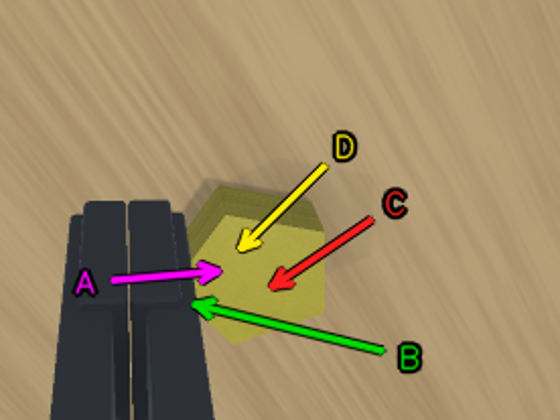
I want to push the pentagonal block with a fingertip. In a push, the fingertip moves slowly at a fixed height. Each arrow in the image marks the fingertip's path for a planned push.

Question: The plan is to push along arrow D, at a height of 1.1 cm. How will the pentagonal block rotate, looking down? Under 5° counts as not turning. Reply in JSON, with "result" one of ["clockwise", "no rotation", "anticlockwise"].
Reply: {"result": "anticlockwise"}
